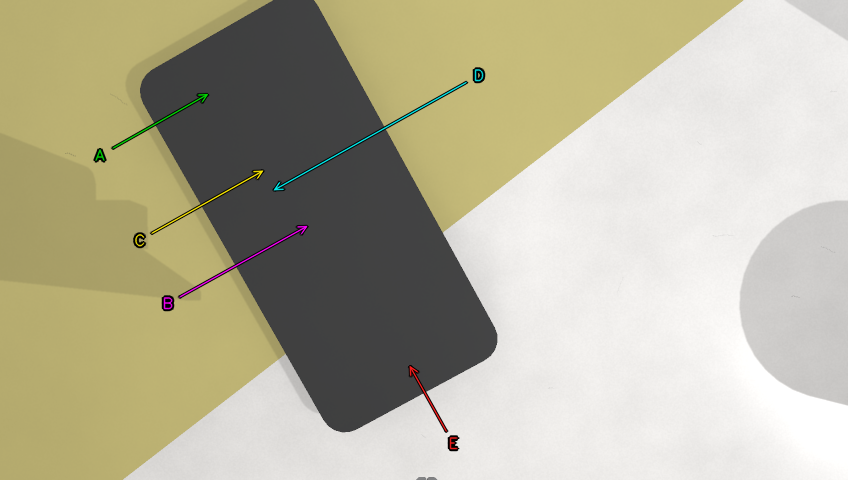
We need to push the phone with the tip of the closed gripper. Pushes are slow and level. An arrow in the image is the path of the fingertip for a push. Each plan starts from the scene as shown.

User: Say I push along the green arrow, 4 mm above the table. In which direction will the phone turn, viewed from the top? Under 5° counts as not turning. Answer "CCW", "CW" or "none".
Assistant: CW

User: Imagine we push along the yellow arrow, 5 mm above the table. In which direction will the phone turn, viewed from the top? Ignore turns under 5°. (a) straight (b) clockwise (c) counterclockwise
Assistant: b
